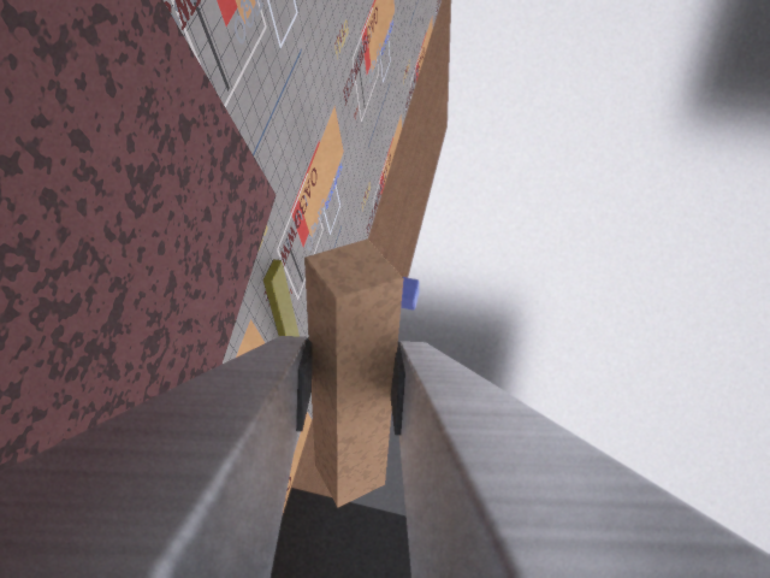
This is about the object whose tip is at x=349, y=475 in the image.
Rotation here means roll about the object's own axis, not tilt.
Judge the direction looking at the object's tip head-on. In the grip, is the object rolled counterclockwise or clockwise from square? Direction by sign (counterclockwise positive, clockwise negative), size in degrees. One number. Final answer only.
-29
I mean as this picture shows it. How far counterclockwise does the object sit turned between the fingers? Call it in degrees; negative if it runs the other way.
29
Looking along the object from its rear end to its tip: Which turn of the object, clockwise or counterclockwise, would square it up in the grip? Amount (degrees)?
Clockwise, 29 degrees
